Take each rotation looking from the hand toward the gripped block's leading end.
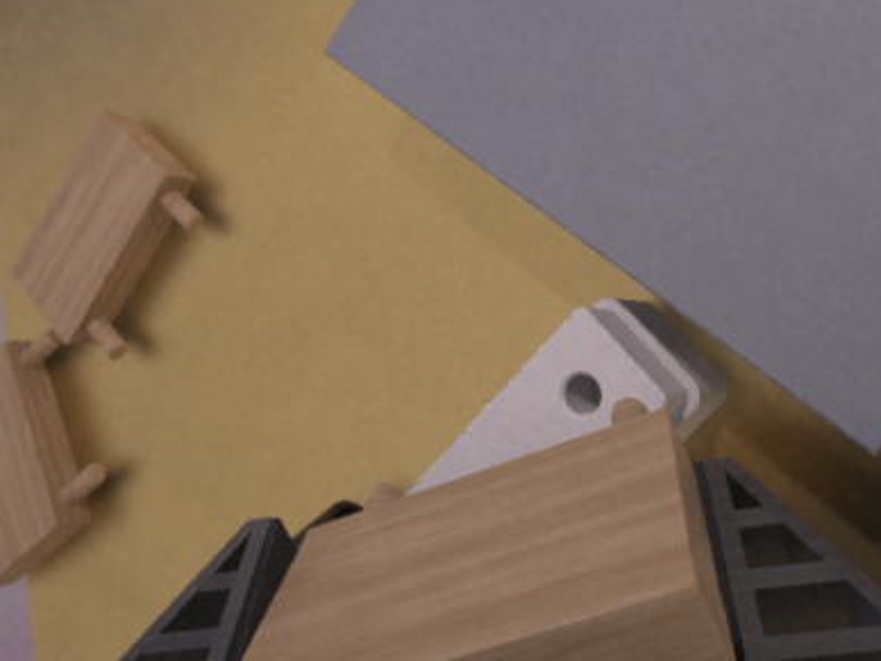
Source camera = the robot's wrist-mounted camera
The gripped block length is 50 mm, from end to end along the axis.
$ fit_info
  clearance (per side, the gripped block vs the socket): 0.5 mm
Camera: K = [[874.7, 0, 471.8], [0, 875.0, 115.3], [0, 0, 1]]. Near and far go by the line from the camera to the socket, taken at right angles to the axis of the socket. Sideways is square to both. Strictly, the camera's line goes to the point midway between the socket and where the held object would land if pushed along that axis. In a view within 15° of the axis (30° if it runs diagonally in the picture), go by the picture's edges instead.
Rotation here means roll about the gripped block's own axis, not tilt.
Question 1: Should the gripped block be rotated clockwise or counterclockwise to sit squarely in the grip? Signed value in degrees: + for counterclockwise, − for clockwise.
-11.4

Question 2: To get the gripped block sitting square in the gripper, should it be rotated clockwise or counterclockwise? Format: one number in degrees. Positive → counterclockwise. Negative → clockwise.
-11.4
